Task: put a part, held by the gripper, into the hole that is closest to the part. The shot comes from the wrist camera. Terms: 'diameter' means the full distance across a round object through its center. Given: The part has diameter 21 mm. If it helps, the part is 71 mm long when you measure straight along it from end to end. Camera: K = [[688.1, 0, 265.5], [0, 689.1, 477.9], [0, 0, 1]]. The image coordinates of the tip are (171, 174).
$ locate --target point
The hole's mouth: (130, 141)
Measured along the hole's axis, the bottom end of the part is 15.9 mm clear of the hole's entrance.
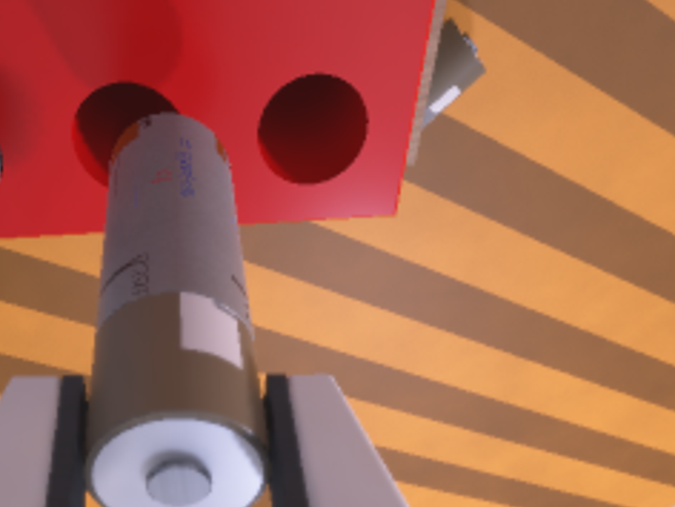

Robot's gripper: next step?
Swing the part's tail end 4 degrees further from the camera, pivoting on its tip. Move the part 7.1 mm to the left and 2.9 mm further from the camera. Then guide it straight in.
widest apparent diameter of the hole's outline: 120 px
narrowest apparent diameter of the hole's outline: 108 px
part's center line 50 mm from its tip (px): (176, 361)
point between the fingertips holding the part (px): (177, 399)
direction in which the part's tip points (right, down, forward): [-0.10, -0.77, 0.64]
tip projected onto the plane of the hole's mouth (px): (168, 128)
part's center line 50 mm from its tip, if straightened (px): (185, 380)
